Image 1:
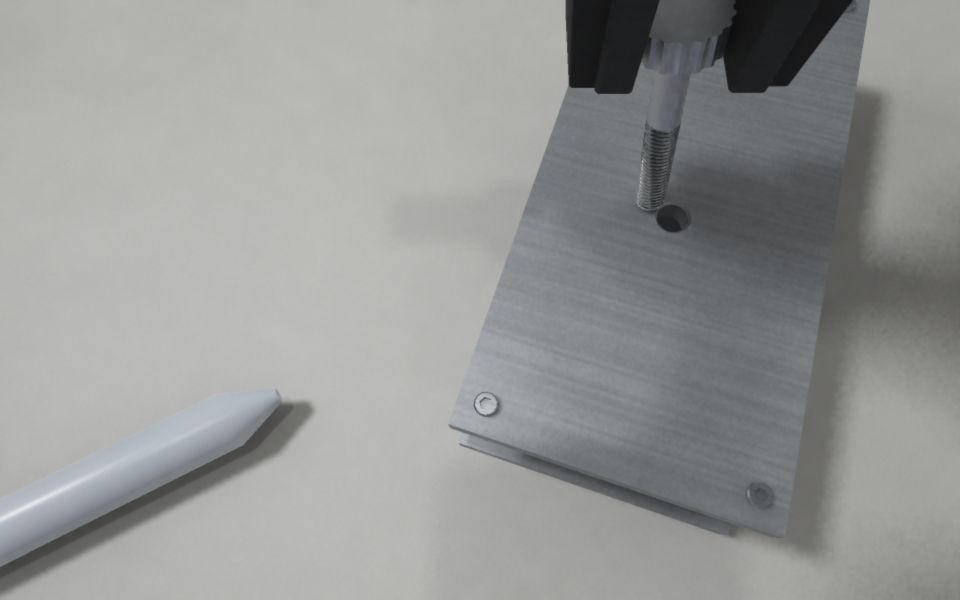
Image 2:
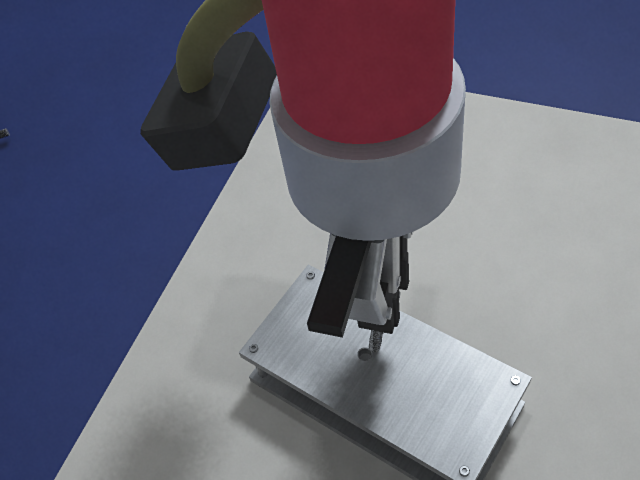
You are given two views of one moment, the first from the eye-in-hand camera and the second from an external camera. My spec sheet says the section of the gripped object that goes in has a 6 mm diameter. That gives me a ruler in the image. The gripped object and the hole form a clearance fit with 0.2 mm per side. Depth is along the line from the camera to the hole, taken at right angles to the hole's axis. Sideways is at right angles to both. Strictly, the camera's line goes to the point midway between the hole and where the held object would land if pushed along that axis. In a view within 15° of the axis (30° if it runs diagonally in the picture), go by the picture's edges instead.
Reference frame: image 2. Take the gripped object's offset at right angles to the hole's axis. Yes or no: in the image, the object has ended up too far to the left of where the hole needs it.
No
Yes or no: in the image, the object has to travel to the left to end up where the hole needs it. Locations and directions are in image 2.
Yes
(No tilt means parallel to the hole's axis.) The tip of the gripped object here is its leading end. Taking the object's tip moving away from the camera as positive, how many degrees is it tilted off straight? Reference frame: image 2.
-4°
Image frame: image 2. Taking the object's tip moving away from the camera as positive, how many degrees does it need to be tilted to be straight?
4°
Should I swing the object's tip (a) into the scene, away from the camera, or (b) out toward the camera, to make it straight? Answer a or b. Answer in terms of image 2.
a
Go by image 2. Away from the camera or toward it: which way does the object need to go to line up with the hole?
toward
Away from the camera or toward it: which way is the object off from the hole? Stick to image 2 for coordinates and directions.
away
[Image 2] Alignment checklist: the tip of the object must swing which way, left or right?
right
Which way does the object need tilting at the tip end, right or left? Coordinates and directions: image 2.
Right
